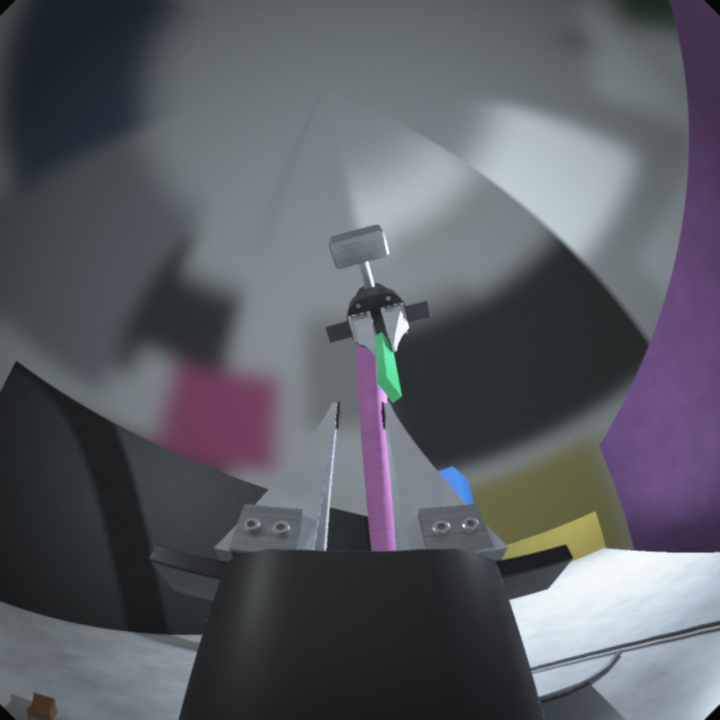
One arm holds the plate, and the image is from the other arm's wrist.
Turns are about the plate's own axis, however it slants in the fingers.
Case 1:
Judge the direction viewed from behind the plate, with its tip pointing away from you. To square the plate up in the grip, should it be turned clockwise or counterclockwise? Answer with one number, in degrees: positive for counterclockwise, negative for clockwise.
21.5
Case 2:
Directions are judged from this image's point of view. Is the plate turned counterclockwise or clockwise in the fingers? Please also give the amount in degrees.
Counterclockwise, 21.5°
